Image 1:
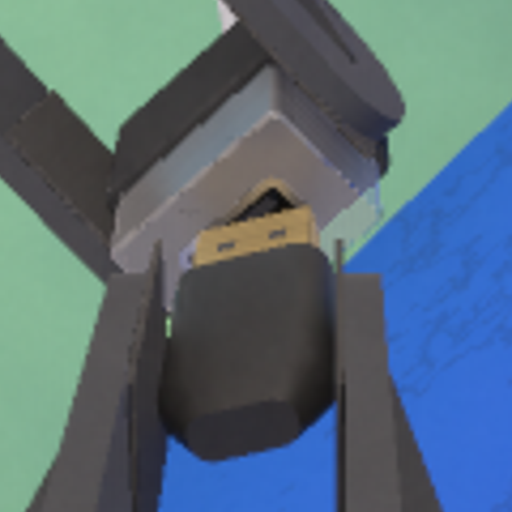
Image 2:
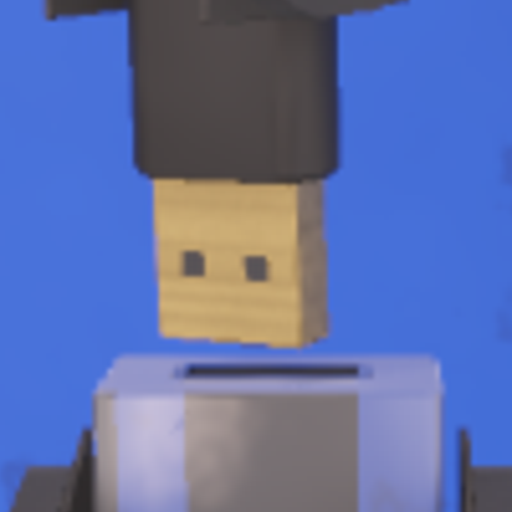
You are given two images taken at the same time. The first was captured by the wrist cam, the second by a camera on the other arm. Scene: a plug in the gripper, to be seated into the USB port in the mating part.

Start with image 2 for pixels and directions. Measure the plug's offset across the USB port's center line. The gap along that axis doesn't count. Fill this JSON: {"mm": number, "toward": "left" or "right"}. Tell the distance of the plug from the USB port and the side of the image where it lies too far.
{"mm": 2.0, "toward": "left"}
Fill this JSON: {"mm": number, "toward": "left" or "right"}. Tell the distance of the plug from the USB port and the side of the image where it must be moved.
{"mm": 2.0, "toward": "right"}
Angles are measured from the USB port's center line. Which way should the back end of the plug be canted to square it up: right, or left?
It should be canted right.
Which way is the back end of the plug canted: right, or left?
It's canted left.
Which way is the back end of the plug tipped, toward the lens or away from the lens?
Toward the lens
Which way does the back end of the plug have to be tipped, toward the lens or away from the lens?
Away from the lens
